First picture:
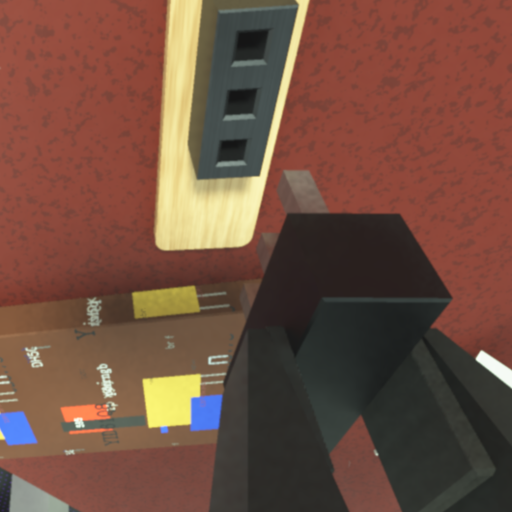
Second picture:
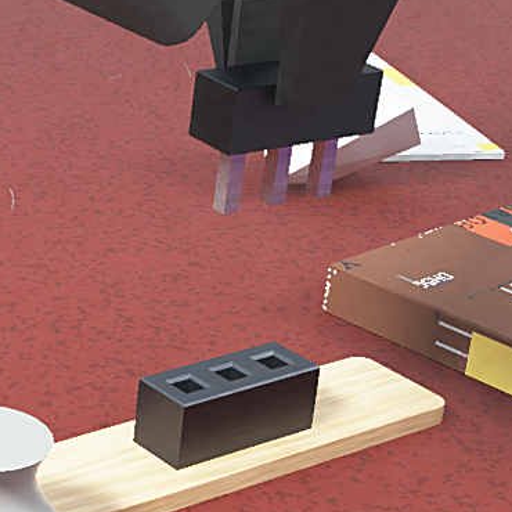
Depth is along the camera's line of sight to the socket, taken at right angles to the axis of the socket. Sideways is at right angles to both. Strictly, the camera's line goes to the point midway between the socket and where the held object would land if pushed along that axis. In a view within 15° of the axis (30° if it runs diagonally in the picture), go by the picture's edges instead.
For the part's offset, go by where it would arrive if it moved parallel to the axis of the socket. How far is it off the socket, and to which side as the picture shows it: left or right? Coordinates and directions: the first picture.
4.4 mm to the left
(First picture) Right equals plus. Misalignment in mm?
-4.4 mm
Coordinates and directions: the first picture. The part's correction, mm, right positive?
4.4 mm
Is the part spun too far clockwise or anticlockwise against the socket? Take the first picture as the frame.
clockwise
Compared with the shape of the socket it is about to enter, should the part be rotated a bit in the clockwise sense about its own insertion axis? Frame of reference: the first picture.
No
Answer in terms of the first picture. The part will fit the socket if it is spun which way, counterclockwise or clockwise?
counterclockwise
